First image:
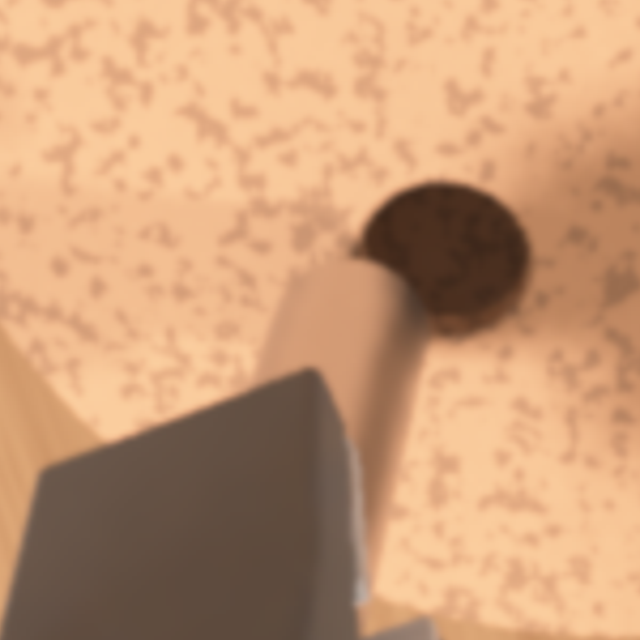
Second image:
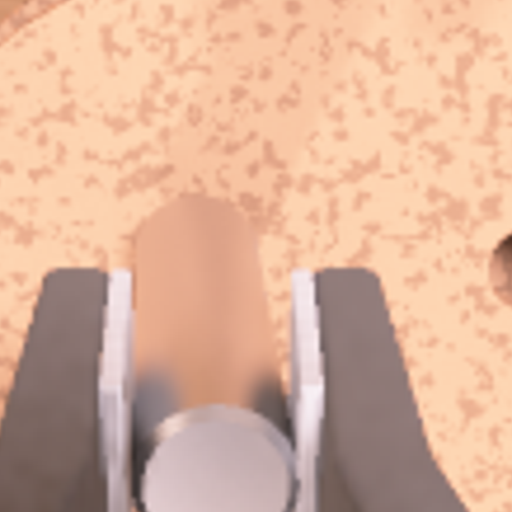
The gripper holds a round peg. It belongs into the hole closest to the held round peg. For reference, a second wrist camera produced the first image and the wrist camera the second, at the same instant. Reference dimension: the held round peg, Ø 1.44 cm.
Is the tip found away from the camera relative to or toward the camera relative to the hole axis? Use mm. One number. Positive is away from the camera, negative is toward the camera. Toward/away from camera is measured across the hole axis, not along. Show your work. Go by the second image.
The second image: tip at (196, 251), hole at (195, 291)
The first image: tip at (352, 327), hole at (443, 262)
Let g be the gap along the axis, d the offset away from the second image's camera, and s the offset to the right in the second image
s ≈ 0.1 mm
In the second image it looks -4.7 mm out along the axis: 0.34 g + 0.94 d = -4.7
In the first image it looks 7.1 mm out along the axis: 0.46 g - 0.42 d - 0.79 s = 7.1
Solving: g = 8.3 mm, d = -8.0 mm
Final answer: -8.0

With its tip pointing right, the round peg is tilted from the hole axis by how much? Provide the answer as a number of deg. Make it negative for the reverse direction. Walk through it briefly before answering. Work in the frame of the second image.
Tip at (196, 251)
50 mm back along its center line: (210, 421)
If it were straight, that would be at (192, 424)
The difference has a component of 18.3 px right
At about 10.9 px/mm, that's 18.3 / 10.9 = 1.7 mm
Its back end leans asin(1.7 / 50) = 2° that way, so its tip points left
Final answer: -2
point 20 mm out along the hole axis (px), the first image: (423, 369)
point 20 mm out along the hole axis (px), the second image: (193, 351)
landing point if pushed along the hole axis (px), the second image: (197, 230)
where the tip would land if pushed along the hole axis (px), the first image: (362, 285)
